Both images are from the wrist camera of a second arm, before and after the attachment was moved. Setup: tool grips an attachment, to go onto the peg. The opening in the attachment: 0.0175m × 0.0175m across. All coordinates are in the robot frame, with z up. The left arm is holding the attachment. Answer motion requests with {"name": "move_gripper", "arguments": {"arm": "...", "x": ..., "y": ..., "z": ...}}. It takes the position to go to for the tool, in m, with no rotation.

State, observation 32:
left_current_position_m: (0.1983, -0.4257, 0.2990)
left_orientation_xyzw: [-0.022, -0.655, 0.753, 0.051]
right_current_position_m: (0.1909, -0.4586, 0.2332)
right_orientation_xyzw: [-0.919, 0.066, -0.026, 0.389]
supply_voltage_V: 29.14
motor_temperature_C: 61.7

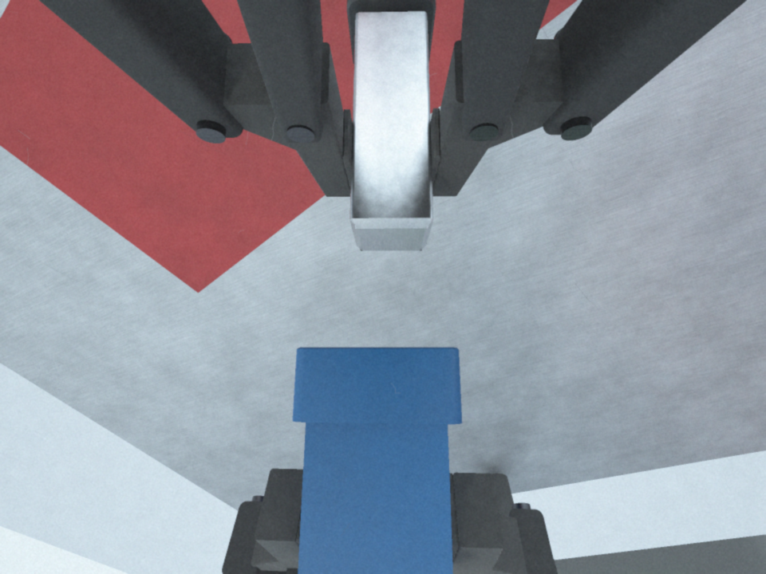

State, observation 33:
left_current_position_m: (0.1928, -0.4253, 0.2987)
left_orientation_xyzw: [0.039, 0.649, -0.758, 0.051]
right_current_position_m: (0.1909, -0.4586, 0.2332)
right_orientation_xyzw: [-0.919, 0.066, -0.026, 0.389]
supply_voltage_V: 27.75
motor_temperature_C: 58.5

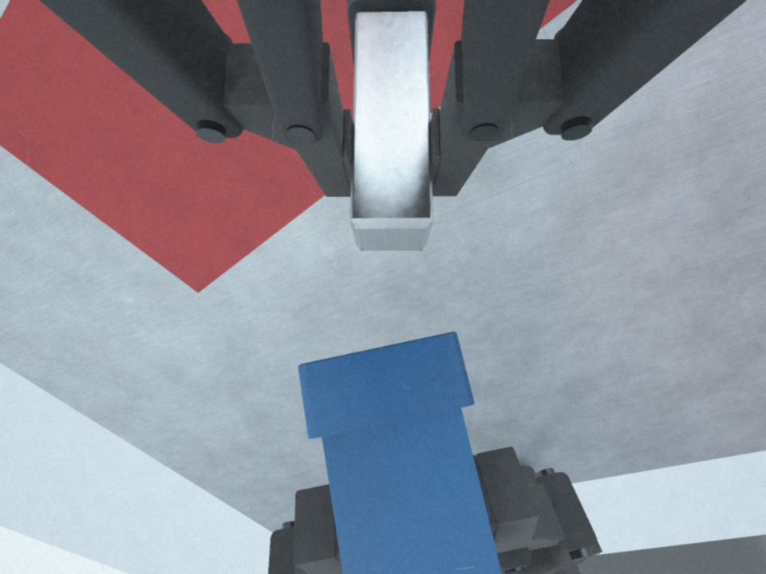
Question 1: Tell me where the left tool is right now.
(0.1928, -0.4253, 0.2987)
